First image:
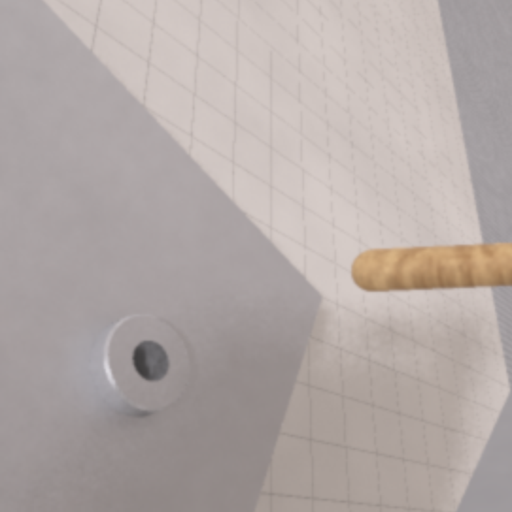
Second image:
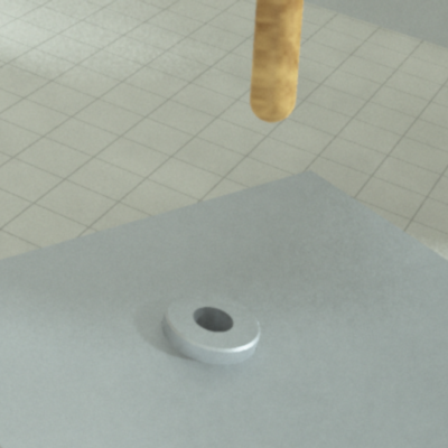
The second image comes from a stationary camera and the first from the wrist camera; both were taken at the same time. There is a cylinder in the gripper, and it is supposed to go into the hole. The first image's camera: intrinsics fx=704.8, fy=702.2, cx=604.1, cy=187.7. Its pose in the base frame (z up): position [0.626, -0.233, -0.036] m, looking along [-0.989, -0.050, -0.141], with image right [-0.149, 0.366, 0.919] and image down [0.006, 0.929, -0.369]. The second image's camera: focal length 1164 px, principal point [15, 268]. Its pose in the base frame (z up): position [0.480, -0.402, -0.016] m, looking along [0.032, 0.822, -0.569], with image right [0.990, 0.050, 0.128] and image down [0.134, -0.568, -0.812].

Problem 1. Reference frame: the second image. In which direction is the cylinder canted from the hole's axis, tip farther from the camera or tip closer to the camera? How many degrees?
closer, 17 degrees

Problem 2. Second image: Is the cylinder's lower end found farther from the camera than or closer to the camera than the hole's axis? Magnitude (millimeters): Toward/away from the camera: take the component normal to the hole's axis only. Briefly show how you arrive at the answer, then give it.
The second image: tip at [271, 122], hole at [213, 319]
The first image: tip at [352, 271], hole at [151, 360]
Let g be the gap along the axis, d the offset away from the second image's camera, and s the offset to the right in the second image
s ≈ 0.2 mm
In the second image it looks 31.3 mm out along the axis: 0.82 g + 0.57 d = 31.3
In the first image it looks -1.2 mm across the axis (down is positive): 0.95 d - 0.31 s = -1.2
Solving: g = 39.0 mm, d = -1.2 mm
=> closer, 1.2 mm

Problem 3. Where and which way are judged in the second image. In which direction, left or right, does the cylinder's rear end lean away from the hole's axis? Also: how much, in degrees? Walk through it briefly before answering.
Tip at [271, 122]
10 mm back along its center line: [275, 55]
If it were straight, that would be at [288, 62]
The difference has a component of 13.8 px left
At about 6.83 px/mm, that's 13.8 / 6.83 = 2.0 mm
Its rear end leans asin(2.0 / 10) = 12° that way, so its tip points right
=> left, 12 degrees
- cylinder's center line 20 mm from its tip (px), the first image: [477, 265]
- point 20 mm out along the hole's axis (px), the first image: [253, 319]
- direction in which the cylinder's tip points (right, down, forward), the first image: [-1.00, 0.05, 0.02]
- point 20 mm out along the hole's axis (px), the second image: [240, 222]
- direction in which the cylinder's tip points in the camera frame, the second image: [-0.01, 0.96, 0.27]
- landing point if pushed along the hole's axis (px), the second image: [213, 323]
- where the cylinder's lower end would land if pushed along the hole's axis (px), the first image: [149, 353]

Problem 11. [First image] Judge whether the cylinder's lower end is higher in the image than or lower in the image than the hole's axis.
higher

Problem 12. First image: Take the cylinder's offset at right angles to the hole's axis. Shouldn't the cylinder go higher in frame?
No
